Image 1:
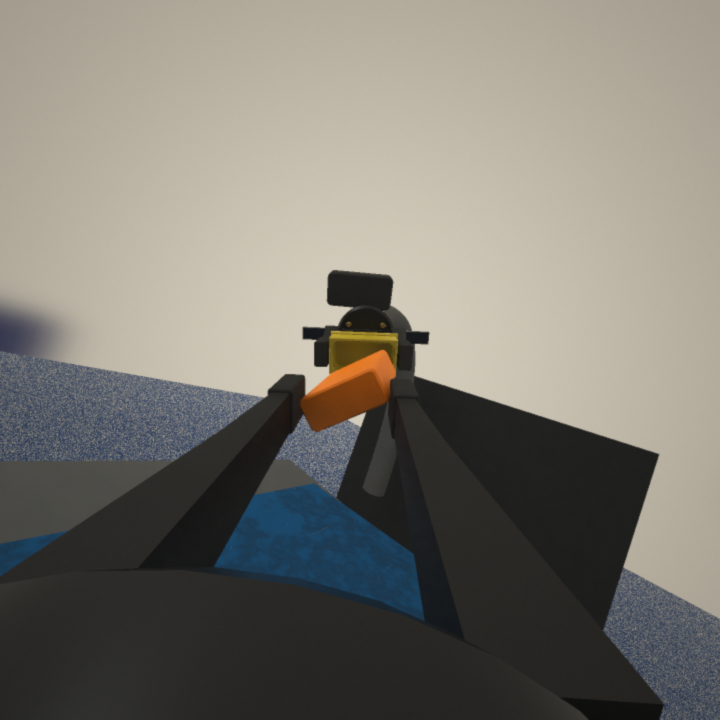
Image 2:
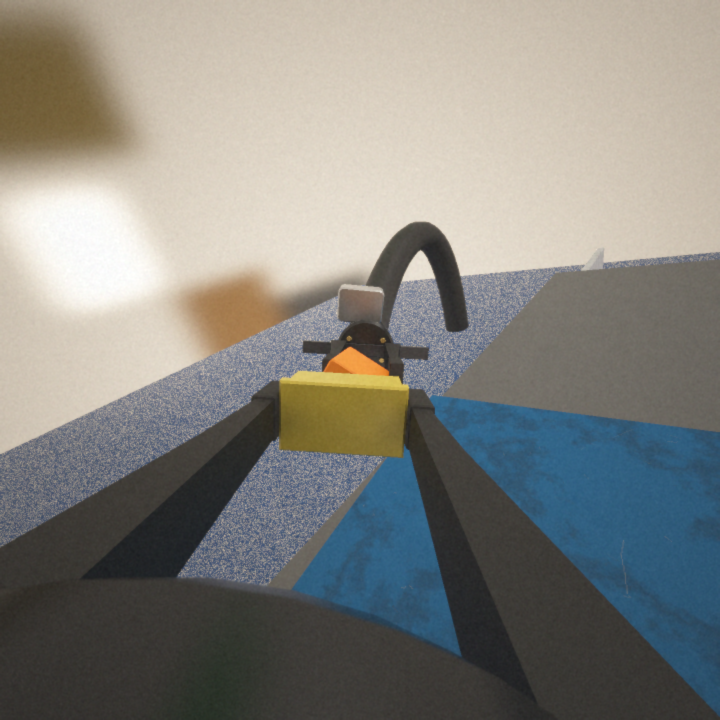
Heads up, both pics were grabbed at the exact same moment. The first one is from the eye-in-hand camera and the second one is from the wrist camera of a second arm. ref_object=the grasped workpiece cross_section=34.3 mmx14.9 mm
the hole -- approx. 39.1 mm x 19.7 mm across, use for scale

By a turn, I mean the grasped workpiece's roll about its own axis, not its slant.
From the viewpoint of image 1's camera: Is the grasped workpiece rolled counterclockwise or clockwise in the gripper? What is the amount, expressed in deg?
28° counterclockwise

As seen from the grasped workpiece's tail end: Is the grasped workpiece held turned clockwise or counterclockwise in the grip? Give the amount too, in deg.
28° counterclockwise
